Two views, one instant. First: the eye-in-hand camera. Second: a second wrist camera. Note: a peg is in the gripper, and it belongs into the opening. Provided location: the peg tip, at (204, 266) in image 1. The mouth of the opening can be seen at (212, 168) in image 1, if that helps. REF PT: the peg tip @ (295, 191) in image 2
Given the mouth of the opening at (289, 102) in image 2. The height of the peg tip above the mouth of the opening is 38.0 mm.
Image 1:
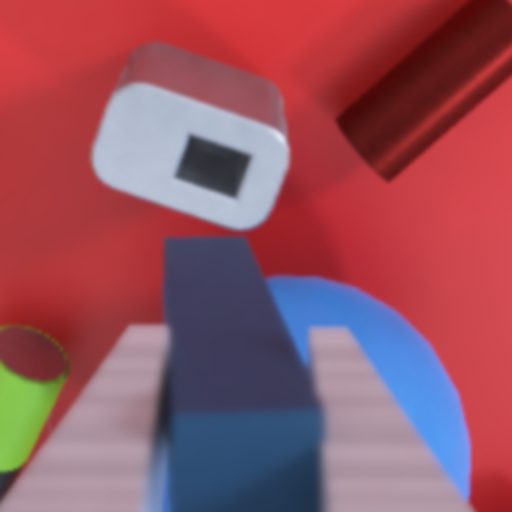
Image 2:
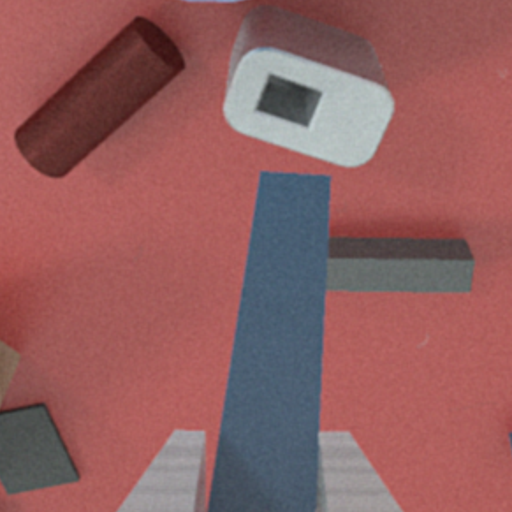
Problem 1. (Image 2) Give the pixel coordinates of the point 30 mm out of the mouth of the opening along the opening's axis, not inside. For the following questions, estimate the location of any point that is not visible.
(293, 169)
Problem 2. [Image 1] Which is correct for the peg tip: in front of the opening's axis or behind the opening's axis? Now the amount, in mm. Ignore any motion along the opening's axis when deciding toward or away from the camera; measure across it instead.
Behind, 0.1 mm
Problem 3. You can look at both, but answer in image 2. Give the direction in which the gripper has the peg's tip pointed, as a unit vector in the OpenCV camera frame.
[0.09, -0.59, 0.80]
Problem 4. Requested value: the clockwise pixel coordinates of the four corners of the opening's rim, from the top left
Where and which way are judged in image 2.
(269, 75), (323, 93), (308, 128), (256, 111)
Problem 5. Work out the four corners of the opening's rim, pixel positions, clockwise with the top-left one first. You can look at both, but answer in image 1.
(189, 135), (252, 157), (235, 200), (173, 179)
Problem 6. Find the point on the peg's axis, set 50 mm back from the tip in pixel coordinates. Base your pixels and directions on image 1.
(232, 393)
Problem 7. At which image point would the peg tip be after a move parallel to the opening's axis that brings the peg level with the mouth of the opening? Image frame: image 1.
(212, 168)
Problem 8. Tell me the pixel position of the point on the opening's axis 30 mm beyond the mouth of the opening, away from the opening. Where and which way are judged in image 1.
(206, 241)
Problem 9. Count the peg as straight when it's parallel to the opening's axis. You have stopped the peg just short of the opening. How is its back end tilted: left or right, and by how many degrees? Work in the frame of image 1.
Right, 4.1°
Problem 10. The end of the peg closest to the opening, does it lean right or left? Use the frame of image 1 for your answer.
It leans left.
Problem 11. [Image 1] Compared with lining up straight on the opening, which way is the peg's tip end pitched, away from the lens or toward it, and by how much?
Away from the lens, 13.7°
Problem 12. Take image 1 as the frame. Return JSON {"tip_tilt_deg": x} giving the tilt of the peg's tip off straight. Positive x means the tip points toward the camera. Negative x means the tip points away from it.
{"tip_tilt_deg": -13.7}
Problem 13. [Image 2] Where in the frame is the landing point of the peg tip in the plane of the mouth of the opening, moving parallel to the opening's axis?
(289, 102)
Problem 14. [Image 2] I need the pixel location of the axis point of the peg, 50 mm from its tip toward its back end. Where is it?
(265, 490)
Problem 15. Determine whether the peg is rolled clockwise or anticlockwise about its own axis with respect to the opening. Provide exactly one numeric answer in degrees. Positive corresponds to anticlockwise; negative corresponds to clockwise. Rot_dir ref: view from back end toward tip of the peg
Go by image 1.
19.1
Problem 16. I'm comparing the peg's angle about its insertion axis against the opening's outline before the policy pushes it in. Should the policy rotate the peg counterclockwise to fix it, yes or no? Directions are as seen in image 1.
No.
